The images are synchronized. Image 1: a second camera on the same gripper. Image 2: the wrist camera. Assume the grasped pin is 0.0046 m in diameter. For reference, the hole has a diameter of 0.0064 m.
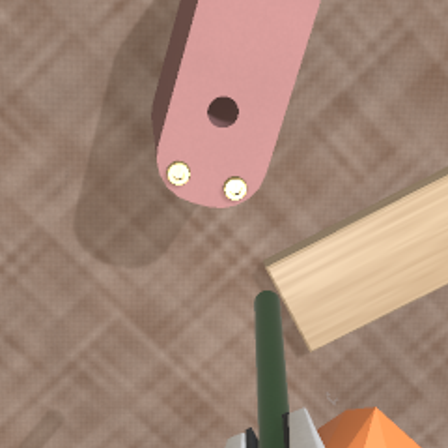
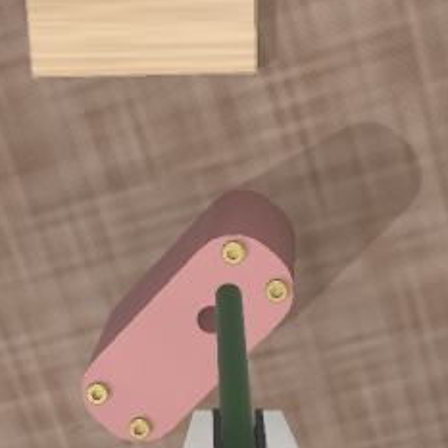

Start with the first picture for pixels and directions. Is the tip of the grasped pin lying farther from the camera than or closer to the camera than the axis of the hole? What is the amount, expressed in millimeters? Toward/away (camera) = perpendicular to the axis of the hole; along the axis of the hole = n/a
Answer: 22.8 mm farther

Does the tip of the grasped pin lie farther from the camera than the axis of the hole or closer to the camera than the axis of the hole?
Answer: Farther

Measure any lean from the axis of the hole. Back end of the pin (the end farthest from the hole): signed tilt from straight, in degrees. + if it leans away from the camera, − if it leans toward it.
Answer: -2°

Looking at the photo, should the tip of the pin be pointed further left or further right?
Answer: It should be pointed further left.

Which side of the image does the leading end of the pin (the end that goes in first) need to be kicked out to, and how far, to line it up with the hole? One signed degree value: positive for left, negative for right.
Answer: 5°
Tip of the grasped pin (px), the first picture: (267, 302)
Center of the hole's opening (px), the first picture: (223, 112)
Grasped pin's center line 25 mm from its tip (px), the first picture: (270, 361)
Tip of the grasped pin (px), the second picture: (228, 295)
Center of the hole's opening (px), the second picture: (211, 319)
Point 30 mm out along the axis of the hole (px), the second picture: (200, 373)
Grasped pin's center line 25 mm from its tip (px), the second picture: (232, 356)
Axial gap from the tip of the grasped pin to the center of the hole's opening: 47.4 mm
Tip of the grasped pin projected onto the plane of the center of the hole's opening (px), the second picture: (241, 220)
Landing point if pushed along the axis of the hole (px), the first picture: (241, 218)
